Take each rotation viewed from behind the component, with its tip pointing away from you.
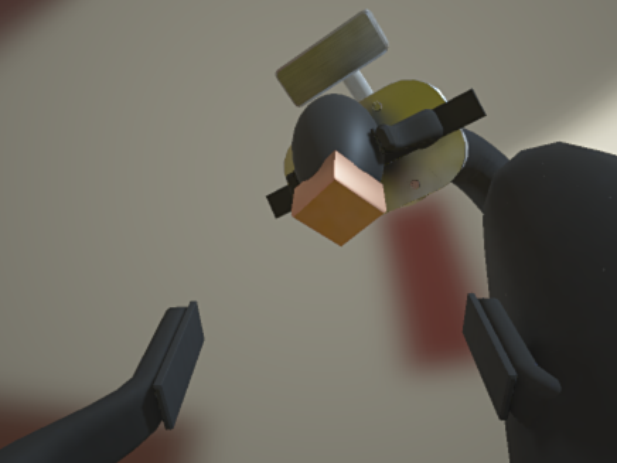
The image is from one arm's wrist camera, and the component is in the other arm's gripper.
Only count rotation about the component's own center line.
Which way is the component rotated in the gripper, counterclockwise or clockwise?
clockwise
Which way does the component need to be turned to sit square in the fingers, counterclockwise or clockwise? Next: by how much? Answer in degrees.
counterclockwise, 16.7°
